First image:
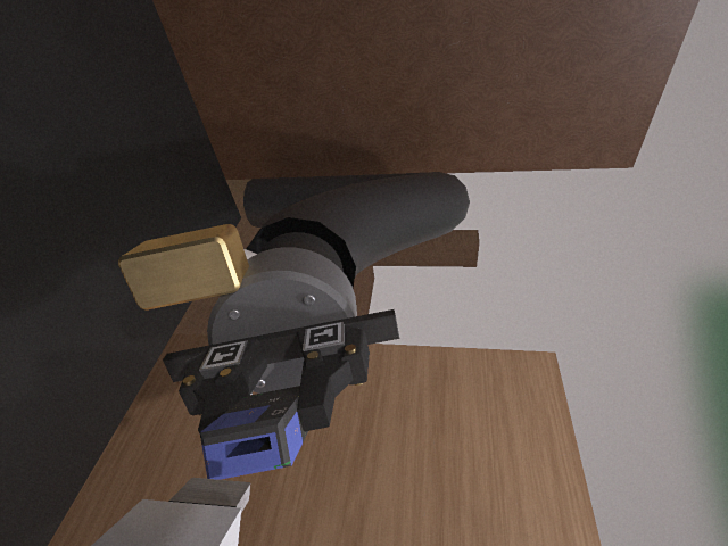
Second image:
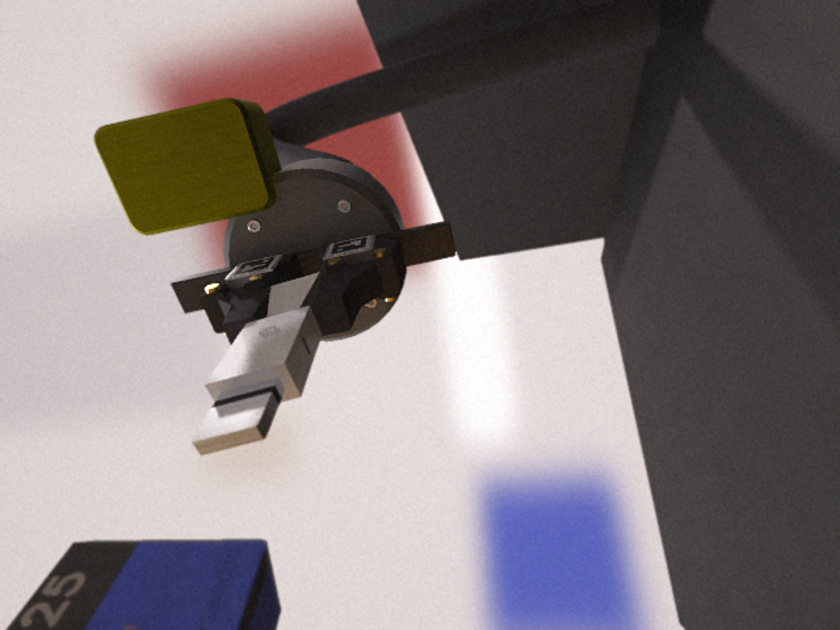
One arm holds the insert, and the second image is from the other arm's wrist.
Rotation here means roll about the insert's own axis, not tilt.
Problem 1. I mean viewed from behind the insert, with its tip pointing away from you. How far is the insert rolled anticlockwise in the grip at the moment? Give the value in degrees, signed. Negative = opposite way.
-4.5
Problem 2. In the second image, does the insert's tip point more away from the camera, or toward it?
Toward
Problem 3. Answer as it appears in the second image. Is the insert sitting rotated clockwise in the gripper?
No
